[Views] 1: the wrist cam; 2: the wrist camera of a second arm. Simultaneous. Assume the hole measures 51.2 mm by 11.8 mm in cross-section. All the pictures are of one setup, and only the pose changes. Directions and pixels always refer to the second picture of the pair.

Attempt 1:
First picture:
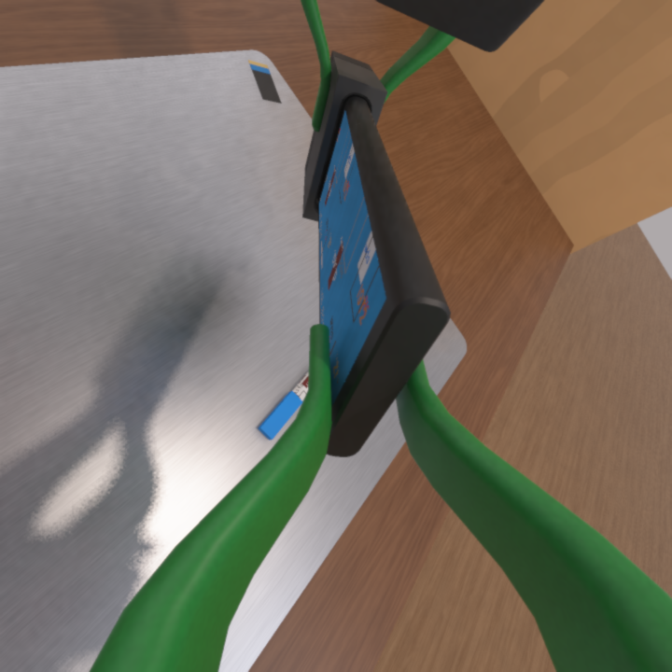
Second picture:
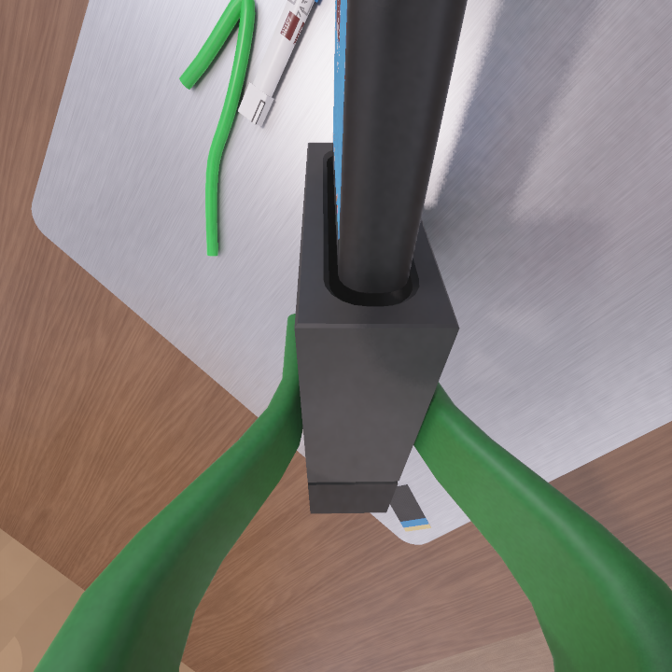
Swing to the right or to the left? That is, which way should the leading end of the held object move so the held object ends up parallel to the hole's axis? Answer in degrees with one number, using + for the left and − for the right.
0

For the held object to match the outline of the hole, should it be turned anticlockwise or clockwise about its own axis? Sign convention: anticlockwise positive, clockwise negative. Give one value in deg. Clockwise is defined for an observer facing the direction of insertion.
0

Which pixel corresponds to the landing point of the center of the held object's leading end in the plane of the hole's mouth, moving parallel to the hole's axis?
[361, 208]

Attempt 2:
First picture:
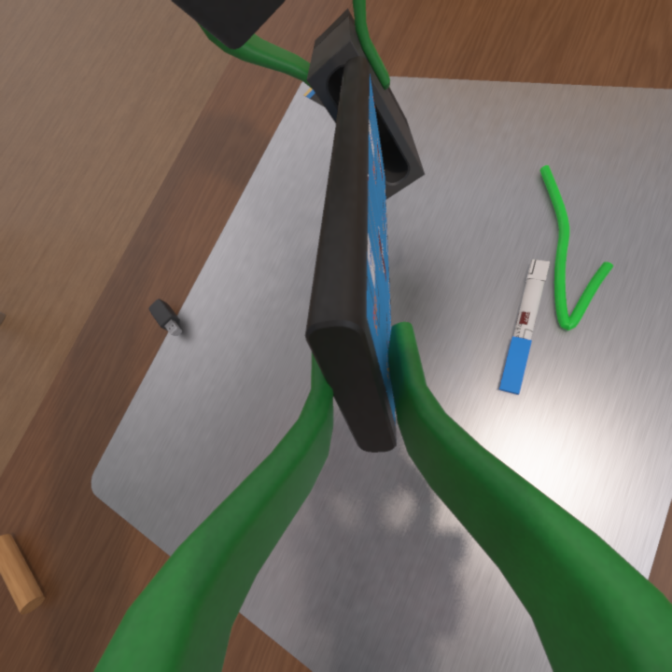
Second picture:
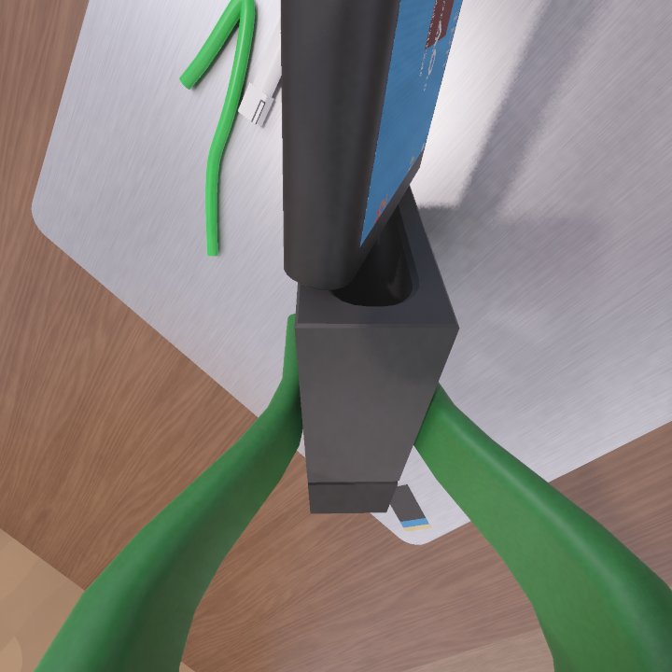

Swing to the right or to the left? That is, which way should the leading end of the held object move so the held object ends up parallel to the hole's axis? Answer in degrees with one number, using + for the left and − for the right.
-4

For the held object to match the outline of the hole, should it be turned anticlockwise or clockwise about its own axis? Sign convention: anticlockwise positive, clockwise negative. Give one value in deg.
+23

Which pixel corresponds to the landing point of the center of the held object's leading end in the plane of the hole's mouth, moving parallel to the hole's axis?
[365, 213]

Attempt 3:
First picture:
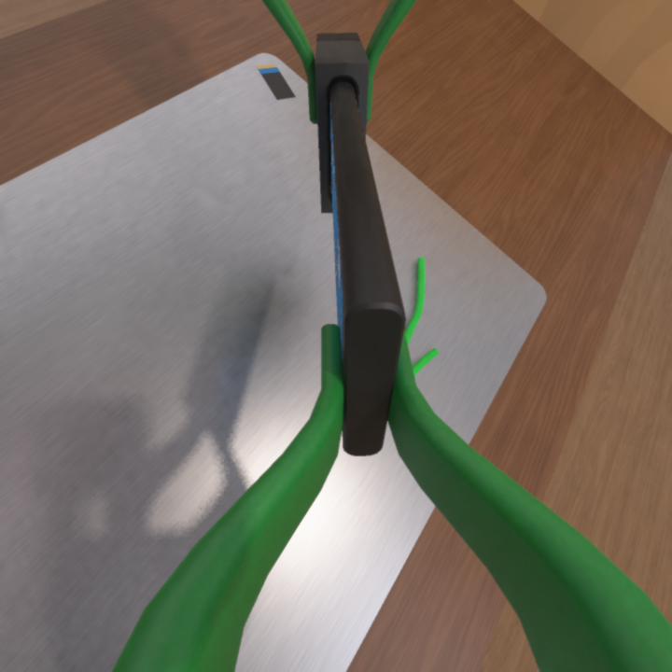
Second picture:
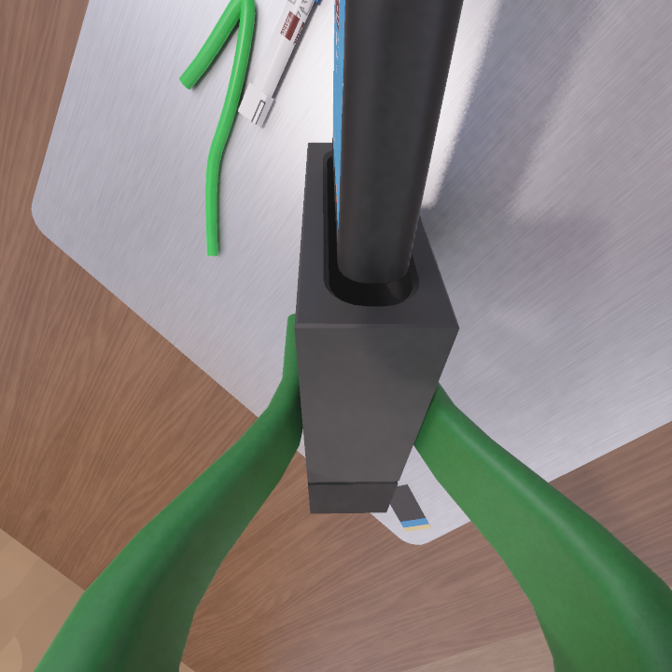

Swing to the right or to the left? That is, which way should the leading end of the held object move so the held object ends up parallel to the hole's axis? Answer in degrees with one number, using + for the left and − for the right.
0

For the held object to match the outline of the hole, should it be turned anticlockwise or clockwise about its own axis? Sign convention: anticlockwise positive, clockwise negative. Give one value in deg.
0

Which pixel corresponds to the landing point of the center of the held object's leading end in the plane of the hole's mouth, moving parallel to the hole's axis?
[361, 205]

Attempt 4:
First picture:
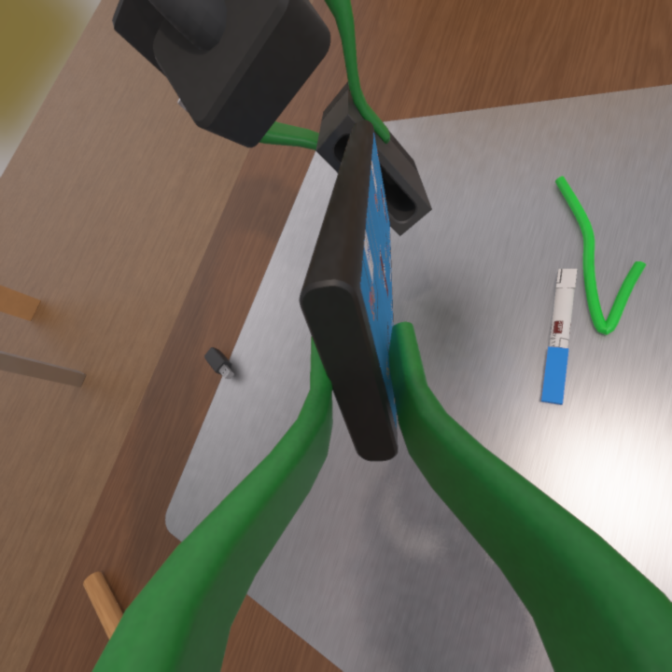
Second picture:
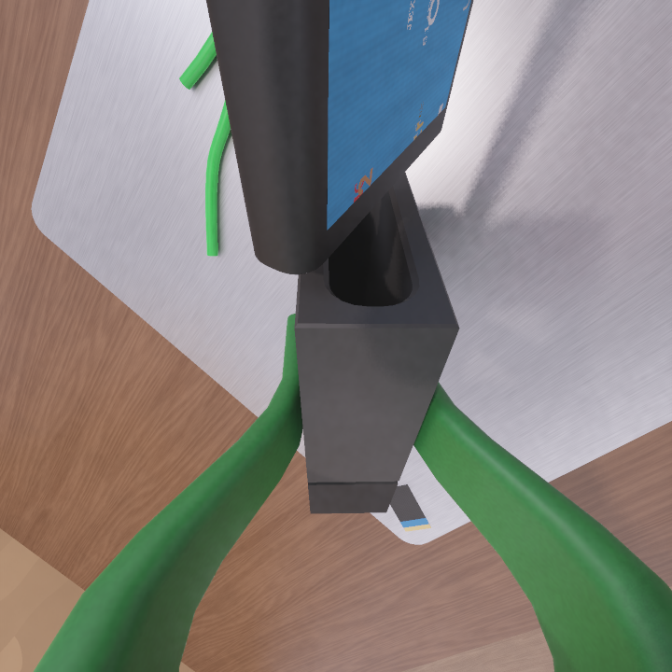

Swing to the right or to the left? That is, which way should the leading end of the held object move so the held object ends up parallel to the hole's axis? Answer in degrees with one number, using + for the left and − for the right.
-1

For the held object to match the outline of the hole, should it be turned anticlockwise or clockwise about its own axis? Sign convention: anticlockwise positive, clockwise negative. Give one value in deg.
+31

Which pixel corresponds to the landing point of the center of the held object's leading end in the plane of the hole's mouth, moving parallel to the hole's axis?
[361, 217]

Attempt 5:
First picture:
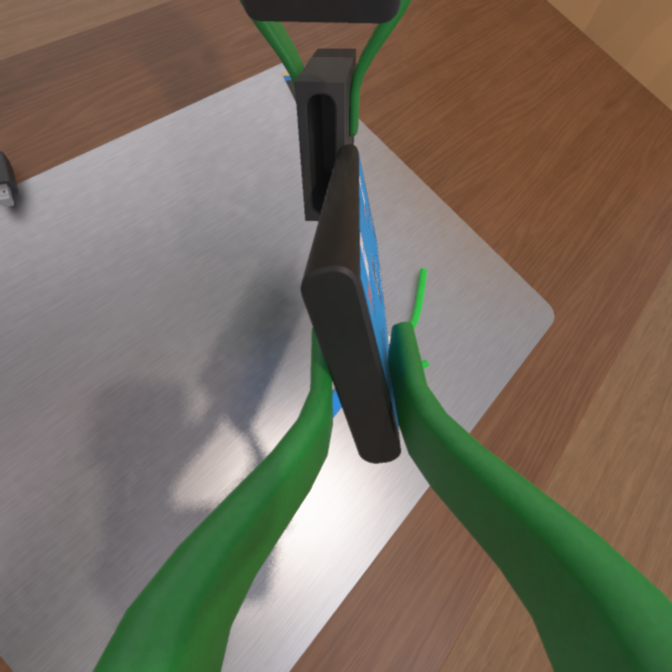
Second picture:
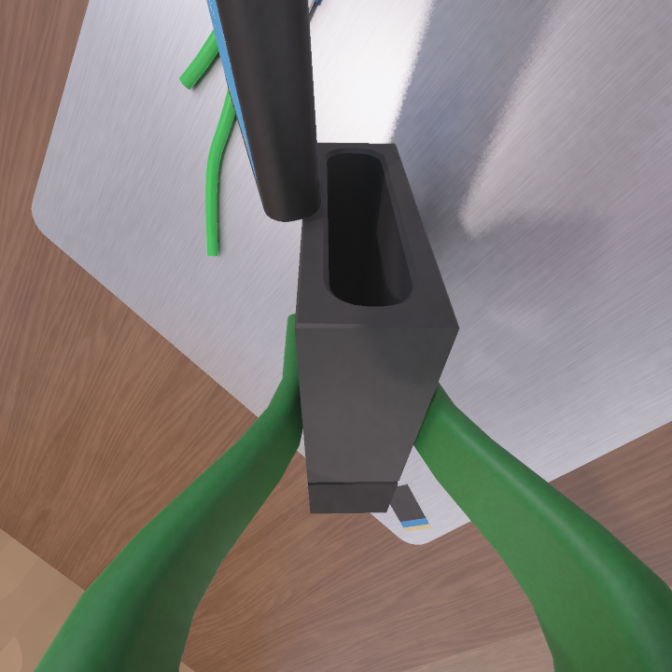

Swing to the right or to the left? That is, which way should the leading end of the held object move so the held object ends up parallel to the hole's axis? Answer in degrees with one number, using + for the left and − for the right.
+3

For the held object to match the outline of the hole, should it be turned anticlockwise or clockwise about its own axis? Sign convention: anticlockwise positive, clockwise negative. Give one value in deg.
-15

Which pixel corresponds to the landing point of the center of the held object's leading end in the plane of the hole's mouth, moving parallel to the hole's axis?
[271, 167]

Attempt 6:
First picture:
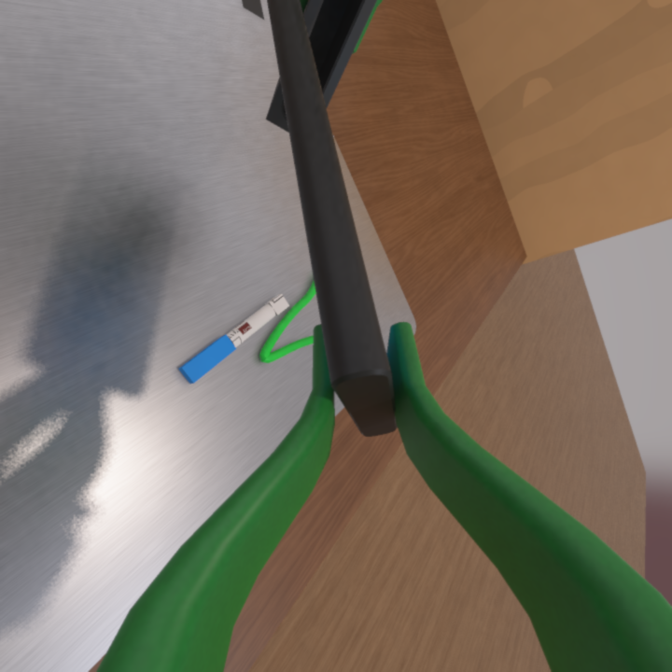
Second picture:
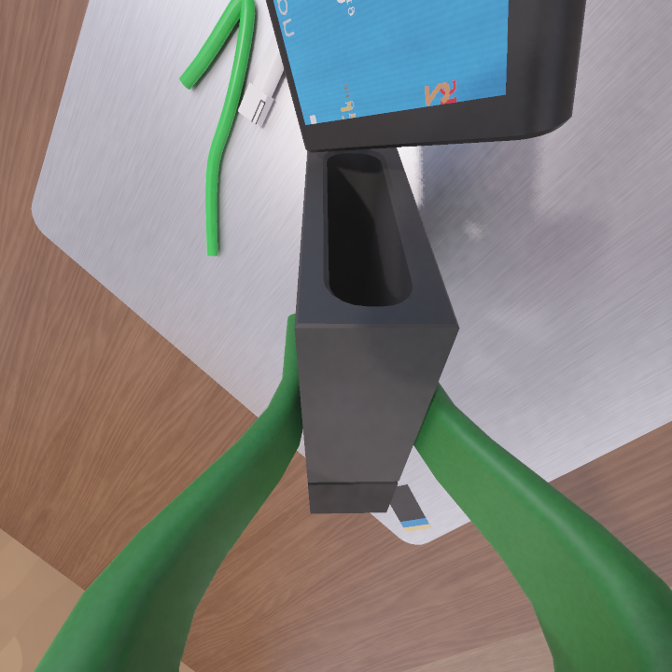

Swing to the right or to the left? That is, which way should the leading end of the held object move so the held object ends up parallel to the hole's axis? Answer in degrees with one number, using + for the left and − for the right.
+17

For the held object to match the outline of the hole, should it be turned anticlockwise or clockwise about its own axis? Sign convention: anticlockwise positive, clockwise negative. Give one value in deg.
-41

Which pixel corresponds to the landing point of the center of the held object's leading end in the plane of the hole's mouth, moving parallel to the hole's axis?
[397, 195]
